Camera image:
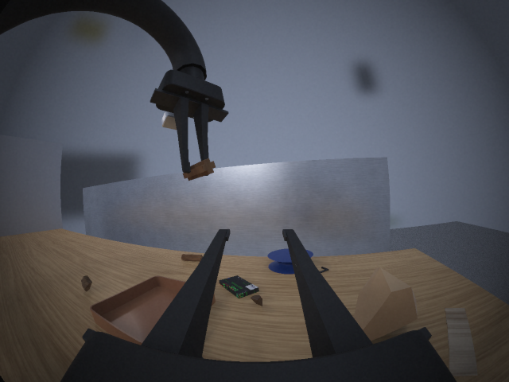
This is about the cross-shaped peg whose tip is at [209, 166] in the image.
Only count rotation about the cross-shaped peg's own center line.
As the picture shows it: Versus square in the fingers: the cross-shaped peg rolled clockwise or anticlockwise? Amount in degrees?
26° anticlockwise

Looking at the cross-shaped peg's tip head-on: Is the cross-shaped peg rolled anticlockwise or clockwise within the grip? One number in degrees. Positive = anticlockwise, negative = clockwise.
26

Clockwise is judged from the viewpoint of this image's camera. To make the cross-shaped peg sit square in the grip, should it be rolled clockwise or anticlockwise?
clockwise

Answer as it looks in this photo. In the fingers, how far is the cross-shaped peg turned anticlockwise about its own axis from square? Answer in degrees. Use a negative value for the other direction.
26
